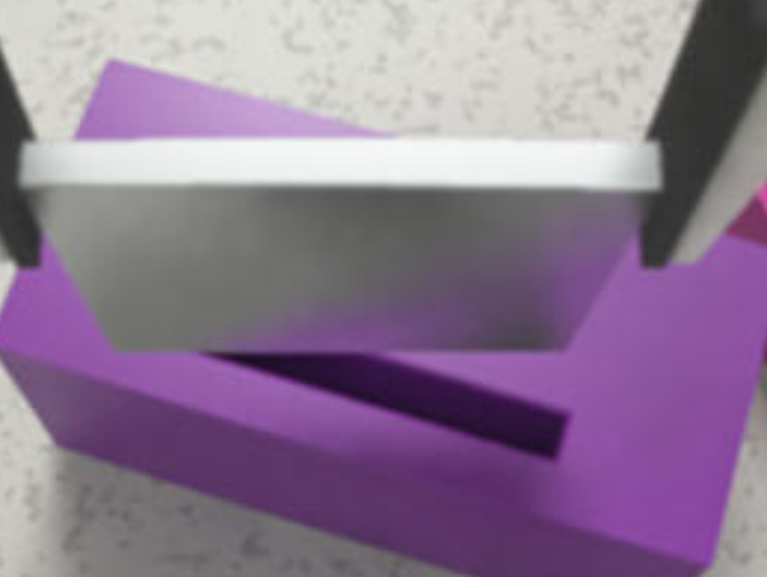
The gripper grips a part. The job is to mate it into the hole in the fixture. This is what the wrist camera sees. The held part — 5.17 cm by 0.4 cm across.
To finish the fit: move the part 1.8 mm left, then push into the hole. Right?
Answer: No. That move goes the wrong way. Swing the part's rear end 5° to the far side, pivoting on its bottom. Roll it 18° clockwise, as seen from its rear end. Shift the part 1.8 mm right. Then slide it straight in.
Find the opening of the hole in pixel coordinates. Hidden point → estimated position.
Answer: [354, 374]
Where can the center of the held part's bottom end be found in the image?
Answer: [339, 335]
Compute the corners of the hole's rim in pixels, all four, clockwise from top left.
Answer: [158, 290], [569, 414], [556, 460], [141, 333]
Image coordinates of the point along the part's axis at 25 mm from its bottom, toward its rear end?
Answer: [340, 270]
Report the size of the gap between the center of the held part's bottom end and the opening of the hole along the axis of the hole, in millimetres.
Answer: 14.7
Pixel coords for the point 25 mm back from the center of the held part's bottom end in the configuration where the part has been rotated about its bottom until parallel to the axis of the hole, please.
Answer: [339, 250]
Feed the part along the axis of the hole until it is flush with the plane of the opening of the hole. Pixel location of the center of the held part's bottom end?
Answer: [339, 375]
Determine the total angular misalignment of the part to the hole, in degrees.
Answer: 5
